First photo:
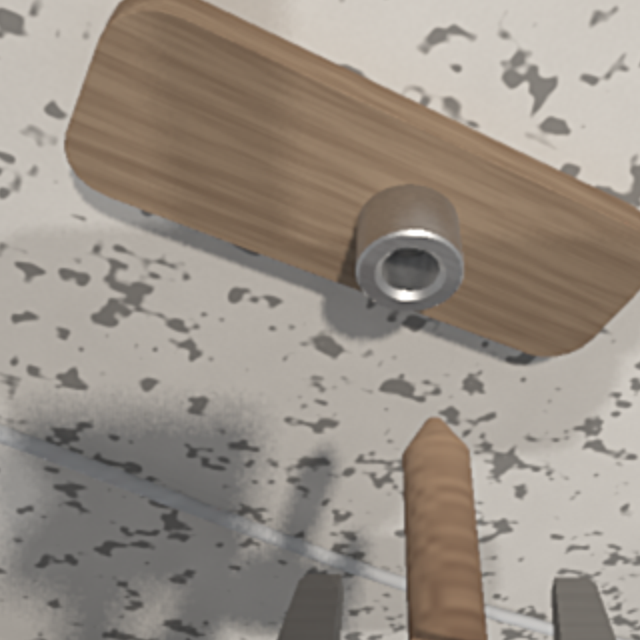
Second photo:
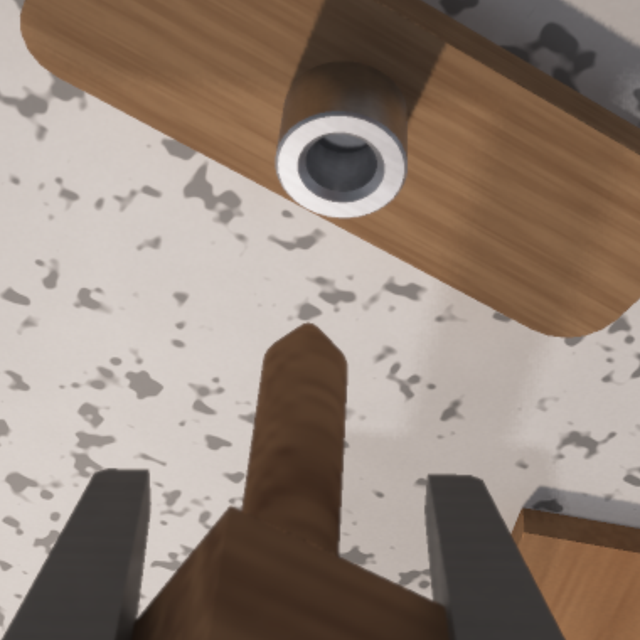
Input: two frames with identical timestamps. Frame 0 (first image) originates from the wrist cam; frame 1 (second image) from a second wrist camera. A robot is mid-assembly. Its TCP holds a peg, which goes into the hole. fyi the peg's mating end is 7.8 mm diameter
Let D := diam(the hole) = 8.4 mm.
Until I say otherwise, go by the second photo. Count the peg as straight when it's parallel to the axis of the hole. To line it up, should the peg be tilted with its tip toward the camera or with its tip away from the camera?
Tilt it 3.3° with its tip toward the camera.
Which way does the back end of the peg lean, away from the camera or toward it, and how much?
Toward the camera, 3.3 degrees.
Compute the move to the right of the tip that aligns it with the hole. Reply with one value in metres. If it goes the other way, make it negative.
0.0019
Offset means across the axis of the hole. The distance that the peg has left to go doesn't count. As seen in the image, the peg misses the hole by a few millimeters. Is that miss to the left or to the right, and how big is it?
To the left, 1.9 mm
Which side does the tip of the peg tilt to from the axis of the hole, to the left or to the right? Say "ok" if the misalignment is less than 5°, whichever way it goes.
ok
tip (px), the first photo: [434, 421]
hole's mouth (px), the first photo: [410, 274]
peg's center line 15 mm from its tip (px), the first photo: [441, 538]
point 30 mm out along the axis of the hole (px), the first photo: [419, 448]
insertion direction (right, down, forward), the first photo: [-0.06, -0.66, 0.75]
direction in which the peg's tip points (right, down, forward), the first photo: [-0.06, -0.70, 0.71]
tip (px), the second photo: [308, 331]
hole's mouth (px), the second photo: [340, 168]
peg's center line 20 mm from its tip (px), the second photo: [291, 507]
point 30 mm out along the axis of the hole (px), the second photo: [326, 367]
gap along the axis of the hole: 0.0260 m
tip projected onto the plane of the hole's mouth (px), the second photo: [324, 164]
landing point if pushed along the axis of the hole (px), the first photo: [424, 275]
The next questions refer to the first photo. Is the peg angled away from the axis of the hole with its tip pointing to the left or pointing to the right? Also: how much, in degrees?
right, 0.2°
